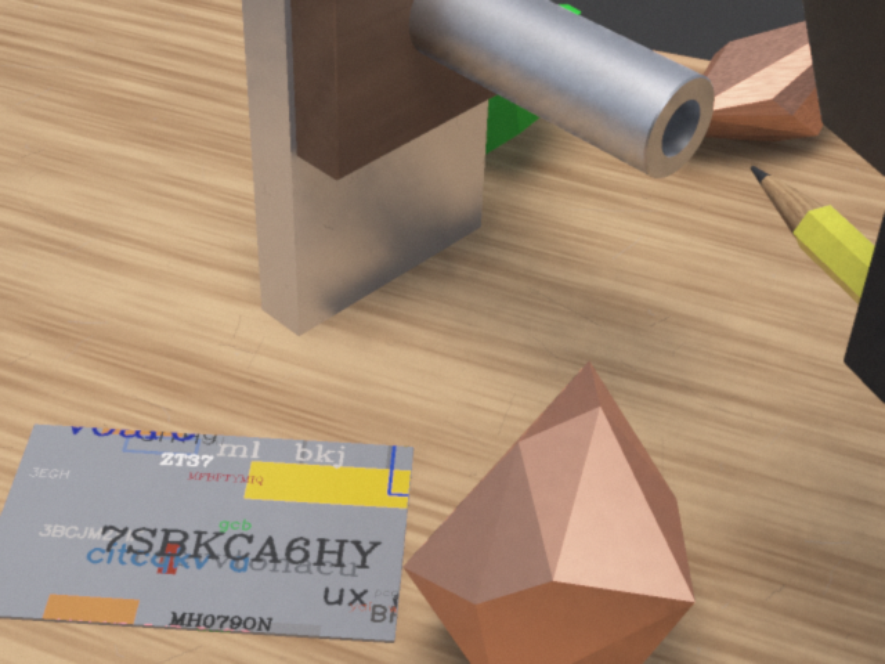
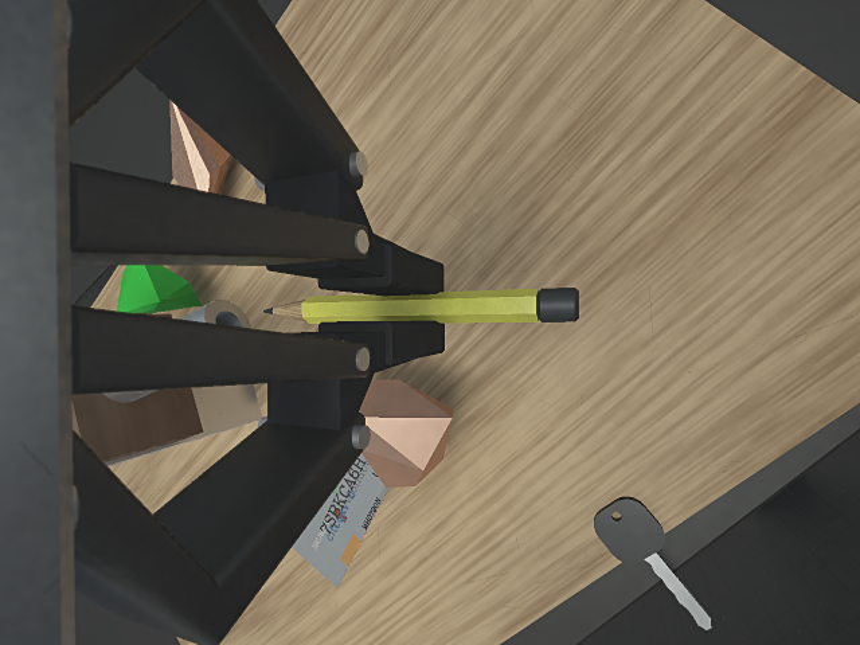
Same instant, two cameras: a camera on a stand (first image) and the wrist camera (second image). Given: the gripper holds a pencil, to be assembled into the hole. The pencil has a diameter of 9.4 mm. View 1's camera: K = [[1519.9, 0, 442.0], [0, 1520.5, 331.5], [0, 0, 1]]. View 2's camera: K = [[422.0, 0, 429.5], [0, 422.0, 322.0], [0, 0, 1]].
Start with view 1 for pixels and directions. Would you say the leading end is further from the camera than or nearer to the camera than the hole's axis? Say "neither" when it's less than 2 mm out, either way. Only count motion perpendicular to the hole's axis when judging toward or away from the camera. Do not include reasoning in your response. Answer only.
neither
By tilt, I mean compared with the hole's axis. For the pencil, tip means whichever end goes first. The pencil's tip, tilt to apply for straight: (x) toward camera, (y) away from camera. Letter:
x
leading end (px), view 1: (752, 167)
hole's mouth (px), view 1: (681, 128)
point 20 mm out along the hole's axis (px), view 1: (766, 171)
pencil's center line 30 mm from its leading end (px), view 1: (849, 259)
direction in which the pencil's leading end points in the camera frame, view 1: [-0.43, -0.60, 0.67]
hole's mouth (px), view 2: (229, 325)
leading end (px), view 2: (264, 311)
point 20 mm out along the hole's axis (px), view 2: (268, 306)
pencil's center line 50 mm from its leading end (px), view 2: (388, 308)
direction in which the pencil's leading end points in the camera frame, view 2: [-0.93, 0.01, 0.36]
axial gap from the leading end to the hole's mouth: 17 mm
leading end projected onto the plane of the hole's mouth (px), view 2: (230, 327)
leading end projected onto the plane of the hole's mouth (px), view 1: (678, 129)
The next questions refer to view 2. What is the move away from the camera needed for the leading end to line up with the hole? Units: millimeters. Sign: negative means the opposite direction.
0
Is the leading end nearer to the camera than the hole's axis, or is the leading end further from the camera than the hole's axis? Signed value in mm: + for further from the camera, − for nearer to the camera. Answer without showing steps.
0
